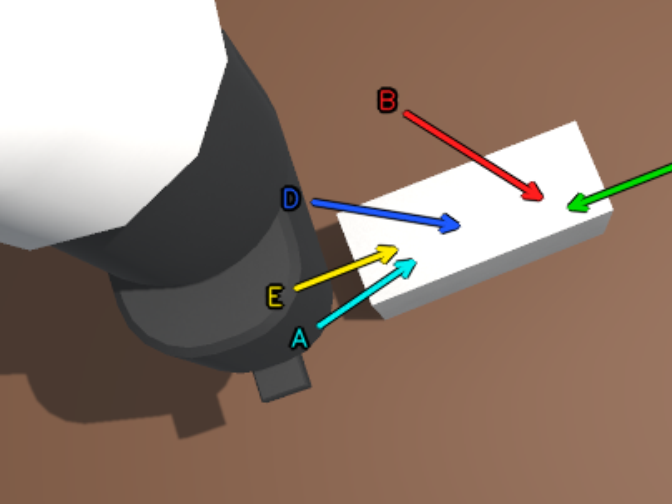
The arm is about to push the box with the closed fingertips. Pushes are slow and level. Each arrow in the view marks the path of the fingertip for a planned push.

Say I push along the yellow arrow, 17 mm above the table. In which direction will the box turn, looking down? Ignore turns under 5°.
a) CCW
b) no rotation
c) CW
b
